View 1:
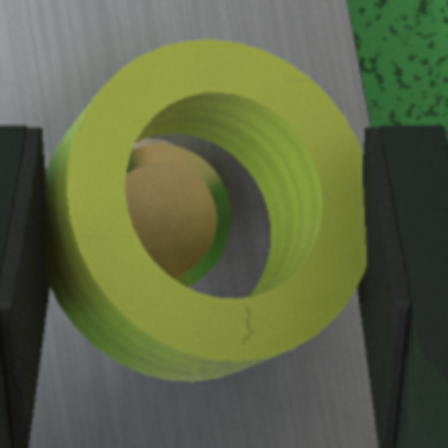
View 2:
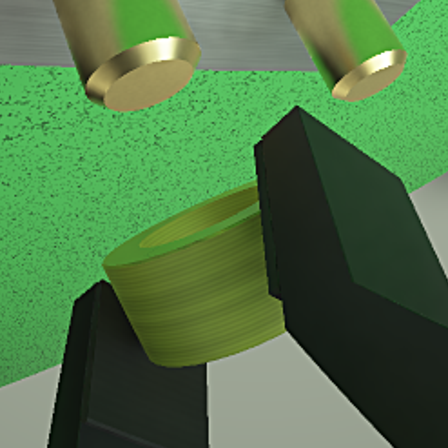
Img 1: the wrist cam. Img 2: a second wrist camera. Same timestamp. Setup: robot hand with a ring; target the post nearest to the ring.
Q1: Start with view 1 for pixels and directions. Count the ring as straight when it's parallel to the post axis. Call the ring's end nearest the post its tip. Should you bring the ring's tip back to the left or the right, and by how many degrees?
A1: The right, 12°
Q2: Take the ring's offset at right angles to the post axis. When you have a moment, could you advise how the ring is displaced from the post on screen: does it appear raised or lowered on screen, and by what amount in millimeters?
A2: Raised, 1.2 mm
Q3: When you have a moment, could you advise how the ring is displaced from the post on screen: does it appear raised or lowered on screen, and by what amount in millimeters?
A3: Raised, 1.2 mm
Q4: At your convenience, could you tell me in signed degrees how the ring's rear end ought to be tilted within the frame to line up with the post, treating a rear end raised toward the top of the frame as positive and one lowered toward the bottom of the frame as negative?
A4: -18°
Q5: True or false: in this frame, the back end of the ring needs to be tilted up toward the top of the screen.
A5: False
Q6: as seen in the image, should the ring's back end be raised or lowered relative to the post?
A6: it should be lowered.
